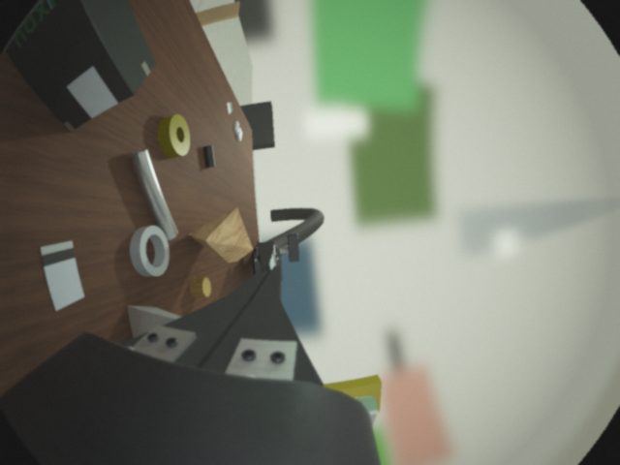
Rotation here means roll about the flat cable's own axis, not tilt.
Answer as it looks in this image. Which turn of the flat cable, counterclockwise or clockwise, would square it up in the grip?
Clockwise
